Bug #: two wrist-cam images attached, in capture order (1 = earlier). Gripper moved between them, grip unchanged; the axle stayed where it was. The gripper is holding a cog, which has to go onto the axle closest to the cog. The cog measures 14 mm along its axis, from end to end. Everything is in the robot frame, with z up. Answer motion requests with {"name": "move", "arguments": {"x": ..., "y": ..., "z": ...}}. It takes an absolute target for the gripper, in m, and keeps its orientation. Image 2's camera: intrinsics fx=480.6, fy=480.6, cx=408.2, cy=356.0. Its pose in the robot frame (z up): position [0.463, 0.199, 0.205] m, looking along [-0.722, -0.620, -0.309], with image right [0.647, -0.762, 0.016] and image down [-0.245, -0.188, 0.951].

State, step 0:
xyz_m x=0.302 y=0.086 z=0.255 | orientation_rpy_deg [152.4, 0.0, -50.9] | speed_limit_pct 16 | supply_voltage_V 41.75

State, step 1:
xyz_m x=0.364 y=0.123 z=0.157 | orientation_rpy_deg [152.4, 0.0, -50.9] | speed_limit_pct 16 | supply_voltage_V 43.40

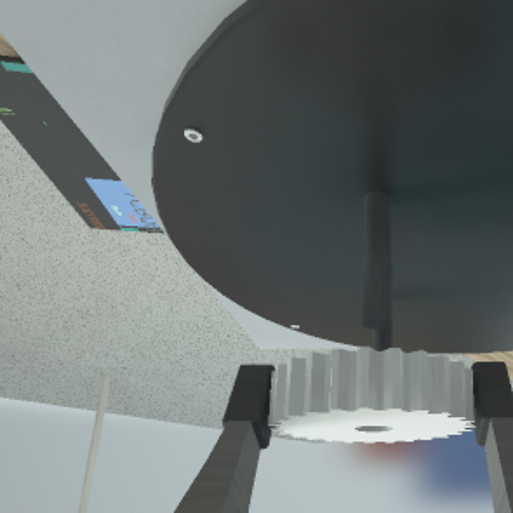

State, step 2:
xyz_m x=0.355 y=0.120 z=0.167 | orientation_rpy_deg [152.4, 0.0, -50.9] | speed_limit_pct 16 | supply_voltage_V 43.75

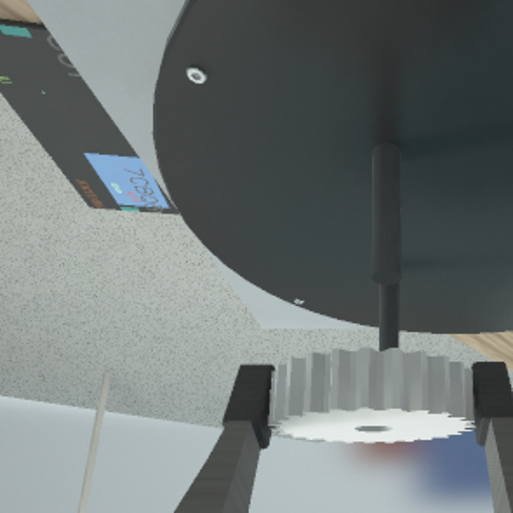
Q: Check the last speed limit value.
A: 16%
